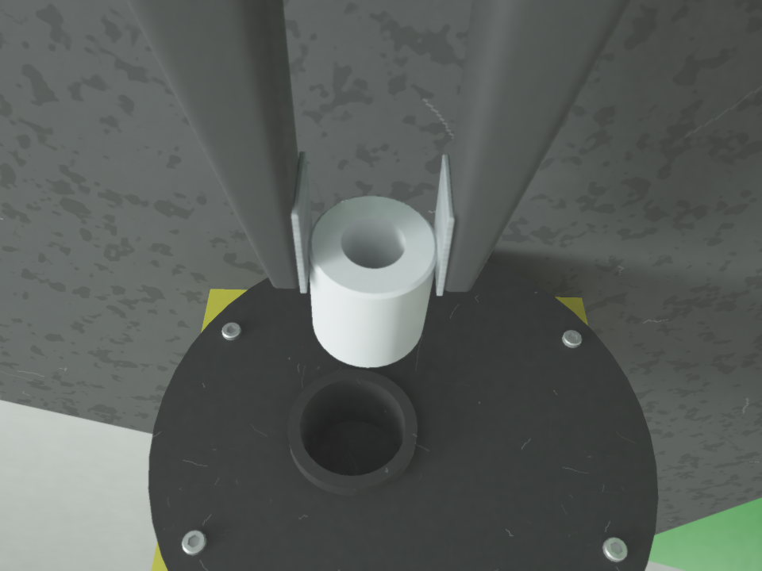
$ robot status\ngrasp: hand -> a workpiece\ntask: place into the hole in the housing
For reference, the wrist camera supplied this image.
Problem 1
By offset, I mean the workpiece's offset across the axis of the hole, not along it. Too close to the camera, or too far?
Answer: Too far.
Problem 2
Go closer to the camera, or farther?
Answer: Closer.
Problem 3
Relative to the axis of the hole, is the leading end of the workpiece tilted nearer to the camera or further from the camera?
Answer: further
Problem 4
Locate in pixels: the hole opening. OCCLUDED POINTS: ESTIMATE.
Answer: (352, 425)
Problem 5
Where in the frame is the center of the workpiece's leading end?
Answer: (368, 317)
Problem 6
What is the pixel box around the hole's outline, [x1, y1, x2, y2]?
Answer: [300, 379, 404, 475]
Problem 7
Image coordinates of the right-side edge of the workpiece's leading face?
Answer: (423, 318)
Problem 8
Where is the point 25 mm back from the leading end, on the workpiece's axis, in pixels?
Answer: (372, 253)
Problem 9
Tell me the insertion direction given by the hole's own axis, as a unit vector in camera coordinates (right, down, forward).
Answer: [-0.03, 0.62, 0.79]
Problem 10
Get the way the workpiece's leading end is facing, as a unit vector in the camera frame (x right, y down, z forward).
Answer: [-0.05, 0.56, 0.83]
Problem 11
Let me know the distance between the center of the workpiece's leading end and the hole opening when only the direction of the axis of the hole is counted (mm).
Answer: 26 mm
